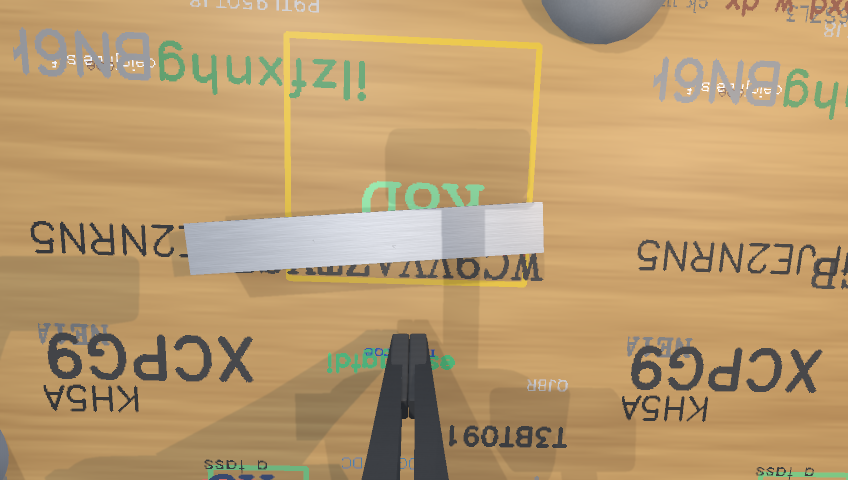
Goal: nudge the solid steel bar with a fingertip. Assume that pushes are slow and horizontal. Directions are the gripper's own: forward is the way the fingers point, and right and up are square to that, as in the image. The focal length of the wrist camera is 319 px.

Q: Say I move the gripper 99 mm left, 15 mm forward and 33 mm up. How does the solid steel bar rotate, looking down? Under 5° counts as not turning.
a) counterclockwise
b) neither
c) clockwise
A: b

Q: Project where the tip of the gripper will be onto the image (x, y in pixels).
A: (167, 260)
